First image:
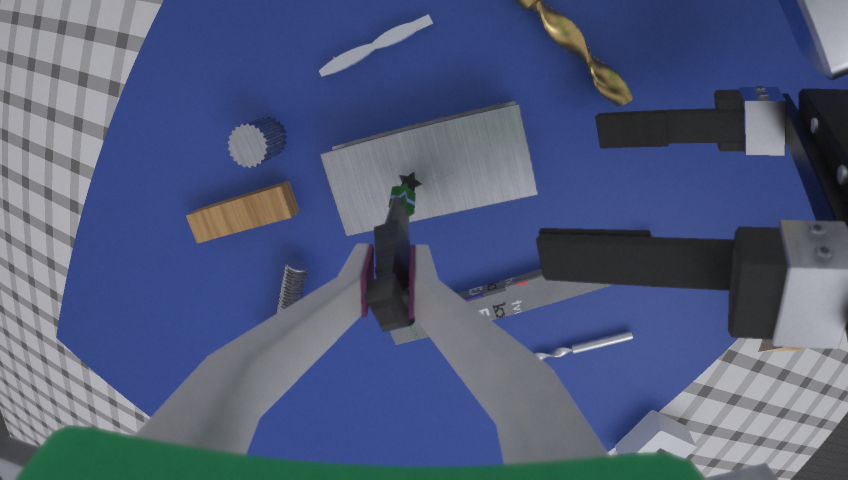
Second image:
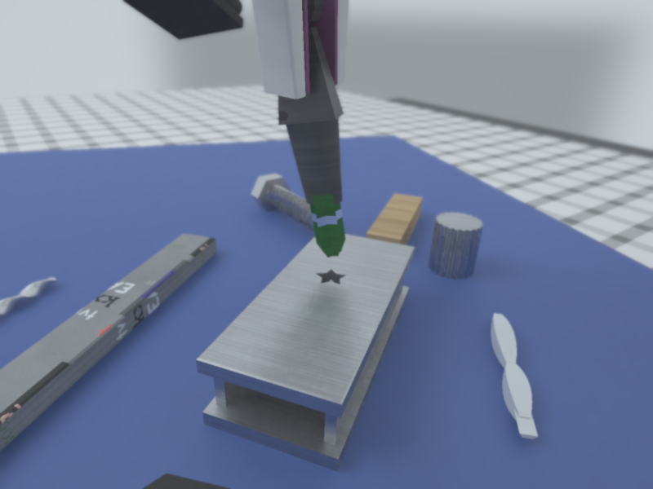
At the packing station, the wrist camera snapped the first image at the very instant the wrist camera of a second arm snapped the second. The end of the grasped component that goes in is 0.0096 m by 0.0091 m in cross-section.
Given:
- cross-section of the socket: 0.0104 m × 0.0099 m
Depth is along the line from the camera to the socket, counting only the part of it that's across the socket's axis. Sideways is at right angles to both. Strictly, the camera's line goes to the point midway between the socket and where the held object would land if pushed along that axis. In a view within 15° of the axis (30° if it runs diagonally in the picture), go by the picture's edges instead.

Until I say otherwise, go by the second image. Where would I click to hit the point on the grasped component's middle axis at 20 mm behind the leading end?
(323, 195)
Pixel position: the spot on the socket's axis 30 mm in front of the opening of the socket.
(334, 189)
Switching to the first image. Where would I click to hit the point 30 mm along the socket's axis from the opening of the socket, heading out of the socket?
(397, 204)
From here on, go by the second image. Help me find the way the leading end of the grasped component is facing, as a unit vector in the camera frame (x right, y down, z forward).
[0.15, 0.89, 0.43]
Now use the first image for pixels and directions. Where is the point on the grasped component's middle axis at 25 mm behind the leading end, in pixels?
(399, 218)
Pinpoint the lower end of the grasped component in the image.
(403, 189)
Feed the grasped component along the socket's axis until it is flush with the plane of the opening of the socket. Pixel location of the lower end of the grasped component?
(406, 184)
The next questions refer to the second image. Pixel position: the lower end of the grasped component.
(332, 253)
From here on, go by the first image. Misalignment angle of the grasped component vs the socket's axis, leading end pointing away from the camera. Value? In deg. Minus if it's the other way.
-5.6
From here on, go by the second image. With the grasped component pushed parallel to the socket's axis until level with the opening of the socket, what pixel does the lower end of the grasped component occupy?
(331, 274)
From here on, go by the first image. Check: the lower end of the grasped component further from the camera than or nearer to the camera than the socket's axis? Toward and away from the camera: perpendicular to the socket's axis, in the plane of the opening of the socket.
further
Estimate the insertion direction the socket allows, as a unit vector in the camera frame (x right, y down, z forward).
[0.10, -0.36, 0.93]
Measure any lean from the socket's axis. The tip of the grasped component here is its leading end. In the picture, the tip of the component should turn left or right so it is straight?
right
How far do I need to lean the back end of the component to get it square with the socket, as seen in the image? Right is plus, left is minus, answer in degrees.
-8.7°
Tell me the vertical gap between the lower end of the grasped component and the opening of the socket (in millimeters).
7.7
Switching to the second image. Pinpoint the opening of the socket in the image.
(331, 276)
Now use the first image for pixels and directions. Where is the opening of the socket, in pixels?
(409, 183)
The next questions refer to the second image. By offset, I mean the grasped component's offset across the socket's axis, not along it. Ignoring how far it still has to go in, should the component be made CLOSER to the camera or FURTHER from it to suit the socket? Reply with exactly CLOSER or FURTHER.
CLOSER
